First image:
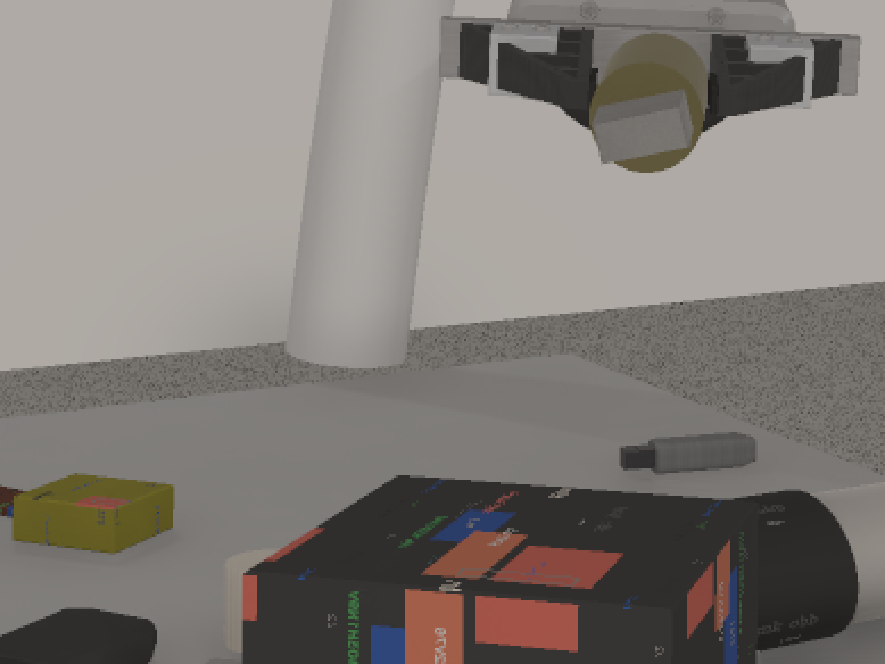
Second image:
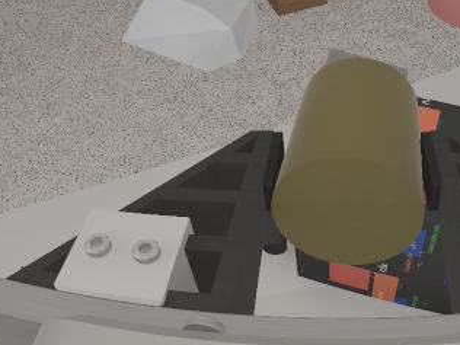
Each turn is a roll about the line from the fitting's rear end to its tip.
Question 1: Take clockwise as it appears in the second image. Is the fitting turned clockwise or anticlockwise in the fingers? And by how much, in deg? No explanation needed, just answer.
clockwise, 15°
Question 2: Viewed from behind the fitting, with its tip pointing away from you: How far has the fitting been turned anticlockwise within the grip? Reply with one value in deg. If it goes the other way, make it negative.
-15
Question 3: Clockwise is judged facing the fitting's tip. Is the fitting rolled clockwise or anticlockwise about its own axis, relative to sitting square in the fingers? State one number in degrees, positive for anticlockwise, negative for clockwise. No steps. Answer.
15
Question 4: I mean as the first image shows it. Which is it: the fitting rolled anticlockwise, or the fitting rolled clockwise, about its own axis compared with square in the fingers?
anticlockwise
